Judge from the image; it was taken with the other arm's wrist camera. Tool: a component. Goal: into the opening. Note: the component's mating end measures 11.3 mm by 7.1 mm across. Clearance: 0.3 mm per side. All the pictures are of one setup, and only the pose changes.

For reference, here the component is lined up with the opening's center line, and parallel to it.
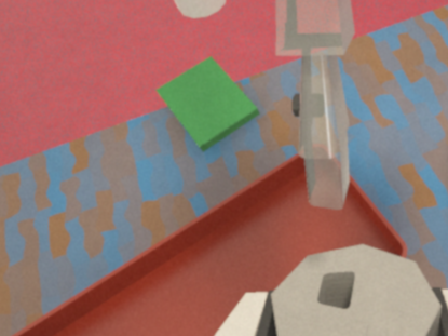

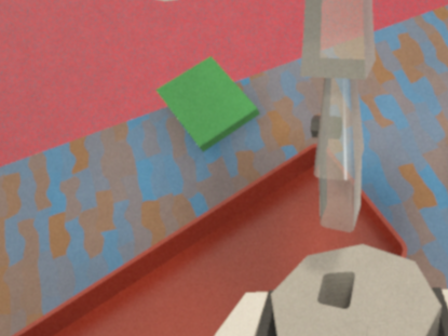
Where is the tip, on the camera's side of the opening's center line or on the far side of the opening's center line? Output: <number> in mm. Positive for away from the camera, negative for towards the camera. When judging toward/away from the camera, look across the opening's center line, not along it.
-1.9
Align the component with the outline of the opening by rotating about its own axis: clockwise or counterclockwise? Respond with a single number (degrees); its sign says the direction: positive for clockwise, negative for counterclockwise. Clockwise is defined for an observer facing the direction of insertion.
-2
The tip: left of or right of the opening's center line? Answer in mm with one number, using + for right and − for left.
+2.0

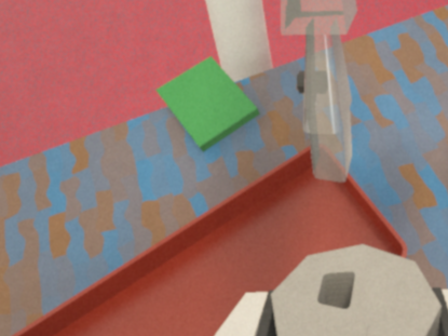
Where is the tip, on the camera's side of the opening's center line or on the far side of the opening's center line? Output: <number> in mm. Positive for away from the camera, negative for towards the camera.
+6.1
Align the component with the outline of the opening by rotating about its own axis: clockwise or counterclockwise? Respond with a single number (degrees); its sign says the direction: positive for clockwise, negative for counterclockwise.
0
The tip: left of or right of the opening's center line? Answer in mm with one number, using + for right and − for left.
+1.2

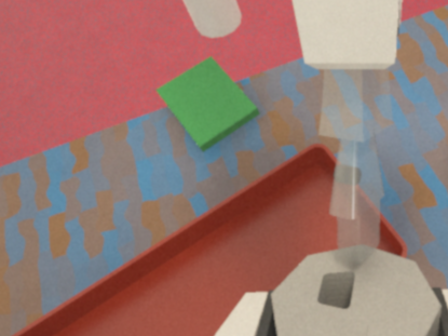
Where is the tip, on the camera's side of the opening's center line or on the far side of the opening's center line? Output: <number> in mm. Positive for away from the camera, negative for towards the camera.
+9.2
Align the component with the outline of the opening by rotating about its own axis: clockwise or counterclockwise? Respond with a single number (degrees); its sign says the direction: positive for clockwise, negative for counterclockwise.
-22
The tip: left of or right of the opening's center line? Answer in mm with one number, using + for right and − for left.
+5.7
